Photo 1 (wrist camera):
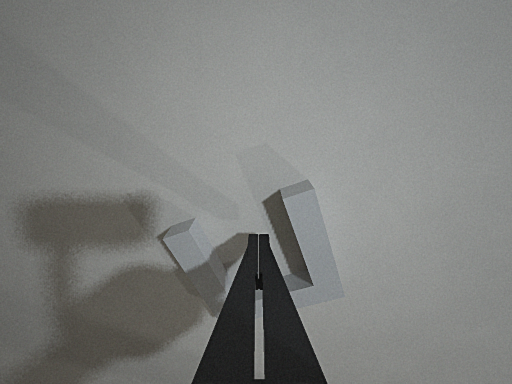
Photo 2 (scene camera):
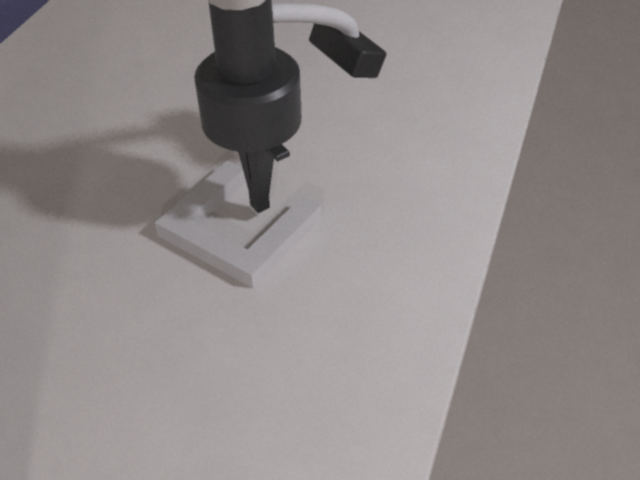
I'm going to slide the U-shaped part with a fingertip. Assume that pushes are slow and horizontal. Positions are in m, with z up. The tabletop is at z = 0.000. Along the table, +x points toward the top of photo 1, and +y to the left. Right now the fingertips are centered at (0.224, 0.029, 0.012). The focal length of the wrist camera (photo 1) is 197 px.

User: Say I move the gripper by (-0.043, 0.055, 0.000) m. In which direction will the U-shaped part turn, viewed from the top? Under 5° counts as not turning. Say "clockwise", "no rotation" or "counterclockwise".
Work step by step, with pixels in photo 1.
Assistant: The push goes from (258, 241) to (189, 284).
In photo 1, it goes mostly left.
The center of mass is at (264, 270).
The push's line passes above the center of mass.
Pushing left, above the center of mass, turns it counterclockwise.
Answer: counterclockwise

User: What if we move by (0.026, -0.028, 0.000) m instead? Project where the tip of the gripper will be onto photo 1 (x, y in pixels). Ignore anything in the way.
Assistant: (301, 209)

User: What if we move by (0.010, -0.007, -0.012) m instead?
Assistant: (268, 221)

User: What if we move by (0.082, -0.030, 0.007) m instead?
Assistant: (317, 120)

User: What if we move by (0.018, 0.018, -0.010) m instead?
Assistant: (234, 212)

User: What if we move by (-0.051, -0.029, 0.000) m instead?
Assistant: (294, 293)

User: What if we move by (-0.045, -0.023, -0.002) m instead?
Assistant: (286, 284)
